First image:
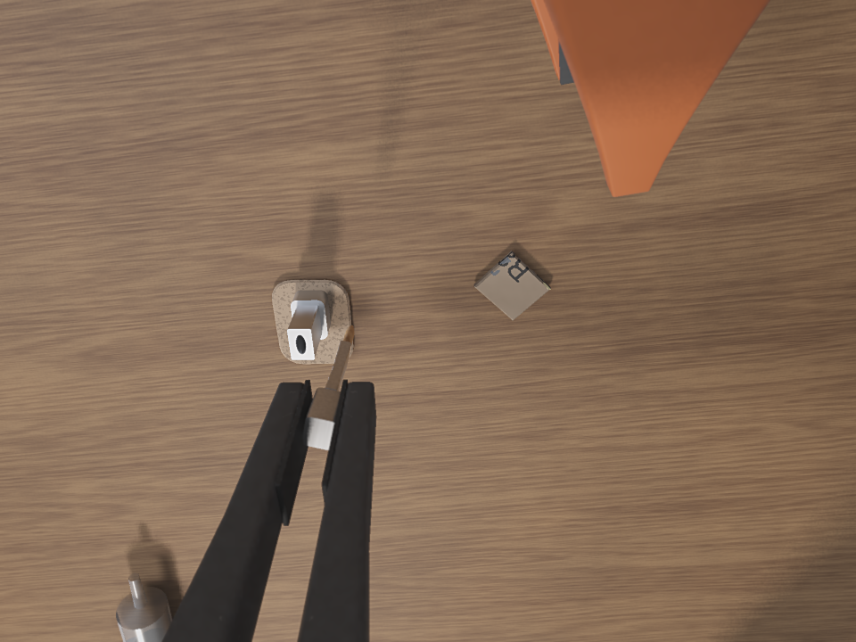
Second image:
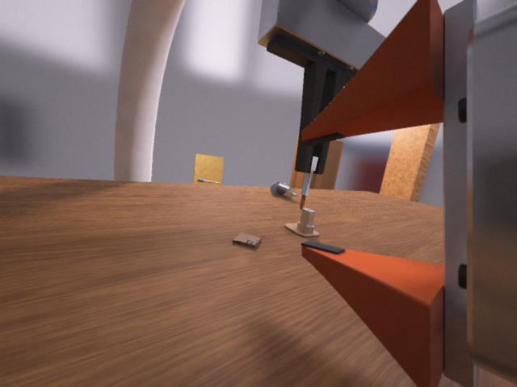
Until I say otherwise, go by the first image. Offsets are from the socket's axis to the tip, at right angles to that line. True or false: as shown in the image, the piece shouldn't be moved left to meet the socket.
False
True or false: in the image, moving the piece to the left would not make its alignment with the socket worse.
True
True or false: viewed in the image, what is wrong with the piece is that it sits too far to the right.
True
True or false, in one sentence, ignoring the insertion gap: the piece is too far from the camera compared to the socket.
False, it is not too far from the camera.
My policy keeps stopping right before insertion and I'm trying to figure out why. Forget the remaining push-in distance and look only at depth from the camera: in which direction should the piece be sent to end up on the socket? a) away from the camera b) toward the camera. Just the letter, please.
a
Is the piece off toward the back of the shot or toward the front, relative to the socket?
Toward the front
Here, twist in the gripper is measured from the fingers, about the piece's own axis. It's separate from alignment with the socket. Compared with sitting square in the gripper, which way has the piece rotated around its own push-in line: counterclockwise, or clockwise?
It has rotated clockwise, by 14 degrees.
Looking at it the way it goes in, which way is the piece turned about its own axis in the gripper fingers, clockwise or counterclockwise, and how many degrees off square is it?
14° clockwise
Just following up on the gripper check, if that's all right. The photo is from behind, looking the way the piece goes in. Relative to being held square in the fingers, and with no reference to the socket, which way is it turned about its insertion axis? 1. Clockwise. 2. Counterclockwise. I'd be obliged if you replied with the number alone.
1
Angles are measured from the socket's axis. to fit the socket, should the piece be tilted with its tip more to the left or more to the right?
left
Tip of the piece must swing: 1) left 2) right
1
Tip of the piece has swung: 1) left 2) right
2
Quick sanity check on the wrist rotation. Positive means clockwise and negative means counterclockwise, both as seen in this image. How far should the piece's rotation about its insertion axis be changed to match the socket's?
-14°
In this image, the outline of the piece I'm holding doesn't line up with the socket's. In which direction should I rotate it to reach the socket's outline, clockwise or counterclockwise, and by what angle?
Counterclockwise, 14°.
